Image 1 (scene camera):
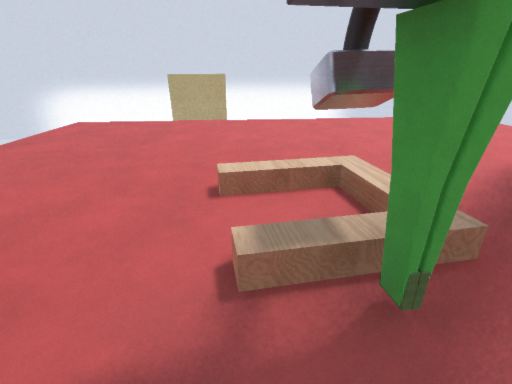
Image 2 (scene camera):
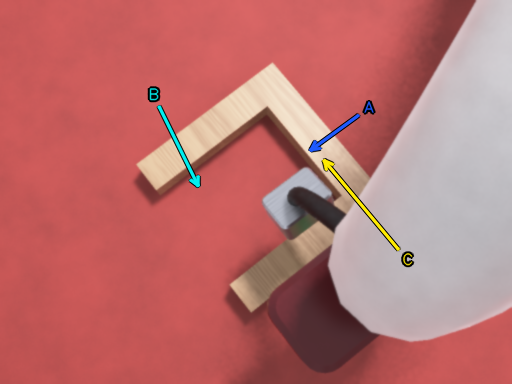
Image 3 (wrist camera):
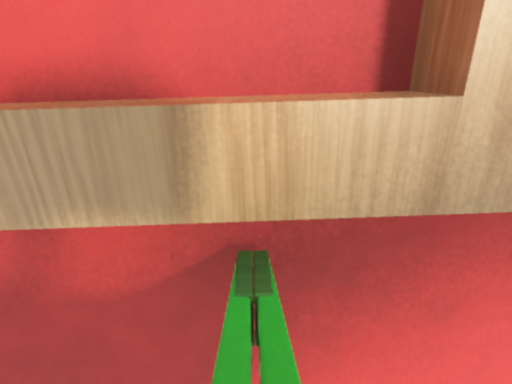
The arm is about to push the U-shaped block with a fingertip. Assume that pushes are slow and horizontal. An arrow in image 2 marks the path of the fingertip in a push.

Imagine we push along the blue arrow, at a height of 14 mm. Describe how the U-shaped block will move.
It slides along with almost no turn.

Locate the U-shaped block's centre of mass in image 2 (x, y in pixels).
(275, 174)
